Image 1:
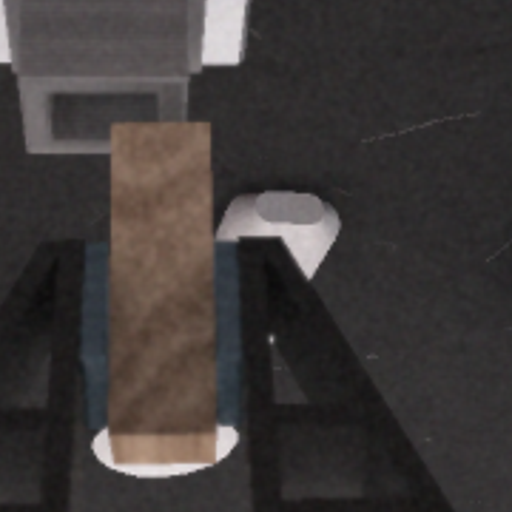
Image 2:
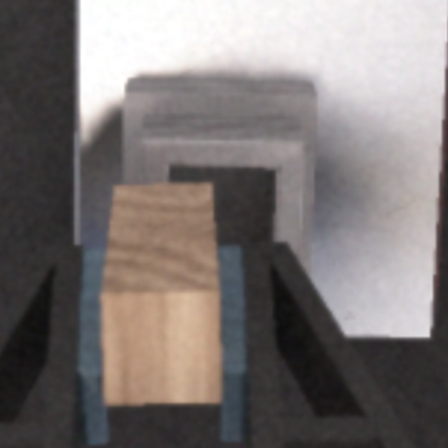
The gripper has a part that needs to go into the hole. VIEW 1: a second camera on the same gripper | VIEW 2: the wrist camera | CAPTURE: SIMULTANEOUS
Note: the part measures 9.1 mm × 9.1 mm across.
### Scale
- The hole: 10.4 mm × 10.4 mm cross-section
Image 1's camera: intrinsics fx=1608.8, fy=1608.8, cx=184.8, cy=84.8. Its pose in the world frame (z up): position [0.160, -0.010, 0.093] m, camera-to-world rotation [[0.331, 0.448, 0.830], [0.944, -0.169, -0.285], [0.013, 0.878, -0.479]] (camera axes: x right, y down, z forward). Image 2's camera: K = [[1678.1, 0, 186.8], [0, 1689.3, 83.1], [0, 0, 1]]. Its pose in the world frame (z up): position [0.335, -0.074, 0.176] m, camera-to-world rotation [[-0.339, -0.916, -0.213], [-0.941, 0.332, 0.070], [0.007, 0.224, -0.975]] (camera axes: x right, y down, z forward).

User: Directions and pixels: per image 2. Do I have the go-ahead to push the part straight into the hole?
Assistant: Not yet. Turn the part 2.3° clockwise, as seen from its rear end. Move the part 5.5 mm right. Then slide it straight in.
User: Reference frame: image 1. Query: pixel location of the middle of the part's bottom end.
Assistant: (161, 144)
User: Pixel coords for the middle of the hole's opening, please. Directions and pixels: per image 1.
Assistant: (104, 120)
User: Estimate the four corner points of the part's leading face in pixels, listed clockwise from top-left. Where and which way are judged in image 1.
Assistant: (111, 123), (210, 121), (209, 164), (116, 166)
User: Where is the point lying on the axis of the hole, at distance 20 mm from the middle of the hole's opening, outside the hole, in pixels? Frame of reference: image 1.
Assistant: (101, 317)
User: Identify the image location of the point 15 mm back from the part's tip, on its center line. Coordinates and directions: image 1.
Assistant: (162, 292)
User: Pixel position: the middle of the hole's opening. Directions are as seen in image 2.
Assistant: (221, 220)
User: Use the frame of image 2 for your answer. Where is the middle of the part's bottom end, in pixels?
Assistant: (164, 230)
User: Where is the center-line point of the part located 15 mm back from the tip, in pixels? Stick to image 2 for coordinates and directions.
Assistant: (163, 284)
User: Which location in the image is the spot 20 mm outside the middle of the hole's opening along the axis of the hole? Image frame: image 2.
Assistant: (227, 292)
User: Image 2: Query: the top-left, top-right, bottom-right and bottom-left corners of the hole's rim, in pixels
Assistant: (168, 167), (277, 169), (273, 273), (166, 271)
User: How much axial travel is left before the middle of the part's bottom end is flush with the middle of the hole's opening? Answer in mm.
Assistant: 2.7 mm
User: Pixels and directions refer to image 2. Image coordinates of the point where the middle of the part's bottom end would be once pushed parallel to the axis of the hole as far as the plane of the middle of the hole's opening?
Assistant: (164, 221)
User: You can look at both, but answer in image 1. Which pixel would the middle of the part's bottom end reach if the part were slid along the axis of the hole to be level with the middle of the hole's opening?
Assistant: (161, 119)
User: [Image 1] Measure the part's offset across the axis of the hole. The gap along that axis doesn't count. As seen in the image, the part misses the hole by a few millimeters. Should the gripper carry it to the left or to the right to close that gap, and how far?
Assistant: To the left, 5.5 mm
